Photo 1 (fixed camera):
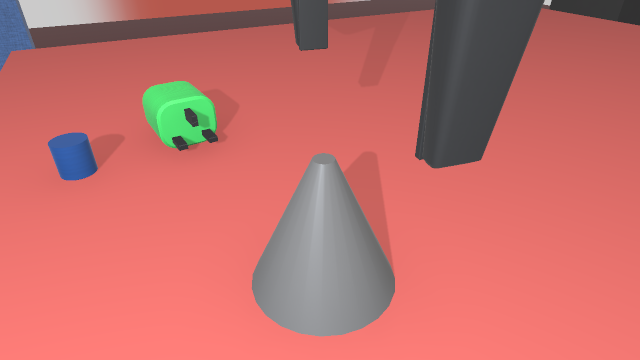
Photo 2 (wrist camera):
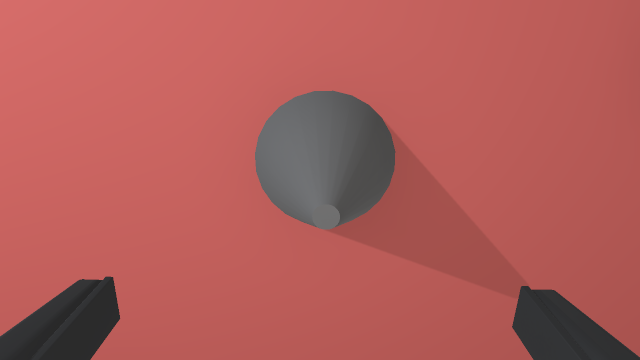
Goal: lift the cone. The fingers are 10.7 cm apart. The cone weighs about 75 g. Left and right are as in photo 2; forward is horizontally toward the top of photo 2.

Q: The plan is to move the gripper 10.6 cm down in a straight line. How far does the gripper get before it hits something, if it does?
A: About 9.1 cm
